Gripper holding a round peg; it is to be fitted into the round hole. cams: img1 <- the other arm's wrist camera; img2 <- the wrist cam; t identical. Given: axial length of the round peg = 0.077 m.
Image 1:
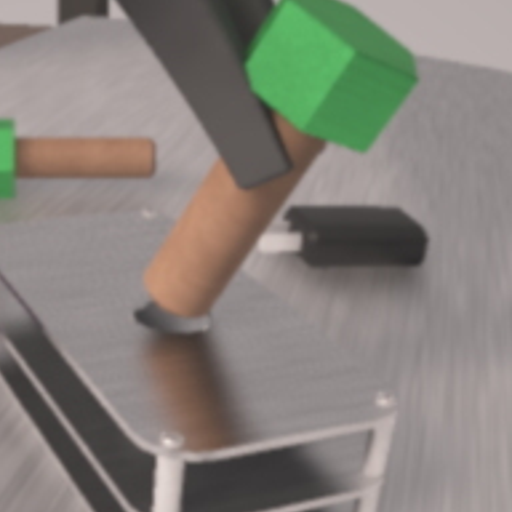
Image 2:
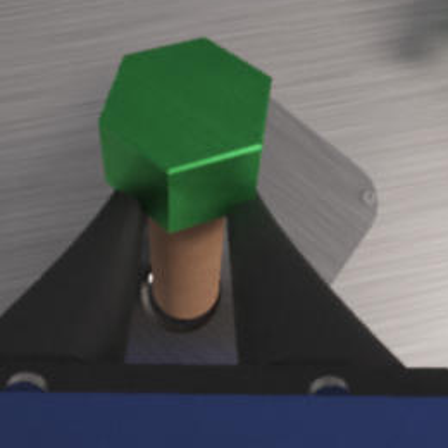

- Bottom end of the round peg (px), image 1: [173, 297]
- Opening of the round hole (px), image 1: [172, 312]
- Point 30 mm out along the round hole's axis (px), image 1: [180, 191]
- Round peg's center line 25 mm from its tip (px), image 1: [226, 217]
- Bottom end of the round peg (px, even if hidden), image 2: [185, 289]
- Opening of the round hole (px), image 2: [181, 290]
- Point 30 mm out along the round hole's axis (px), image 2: [182, 294]
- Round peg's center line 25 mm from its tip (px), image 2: [186, 240]
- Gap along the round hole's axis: 4 mm
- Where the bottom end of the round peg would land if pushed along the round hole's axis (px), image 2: [185, 288]
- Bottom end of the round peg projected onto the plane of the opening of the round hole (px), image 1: [172, 314]
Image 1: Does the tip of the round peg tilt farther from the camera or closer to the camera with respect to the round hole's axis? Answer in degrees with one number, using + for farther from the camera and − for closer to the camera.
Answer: 11
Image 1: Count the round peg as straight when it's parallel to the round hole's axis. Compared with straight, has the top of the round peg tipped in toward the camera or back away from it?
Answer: It has tipped 11 degrees in toward the camera.
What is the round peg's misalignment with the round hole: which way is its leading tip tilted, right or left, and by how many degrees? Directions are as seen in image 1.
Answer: Left, 25 degrees
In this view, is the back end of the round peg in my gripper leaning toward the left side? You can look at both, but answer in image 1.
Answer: No
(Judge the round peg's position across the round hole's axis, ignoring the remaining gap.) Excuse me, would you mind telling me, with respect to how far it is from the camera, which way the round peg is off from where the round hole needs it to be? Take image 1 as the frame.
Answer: Too near the camera
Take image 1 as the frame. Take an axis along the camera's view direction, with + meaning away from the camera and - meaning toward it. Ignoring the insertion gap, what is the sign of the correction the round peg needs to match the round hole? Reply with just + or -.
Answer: +
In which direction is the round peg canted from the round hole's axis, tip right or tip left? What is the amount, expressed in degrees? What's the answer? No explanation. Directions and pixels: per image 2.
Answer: 1 degree right
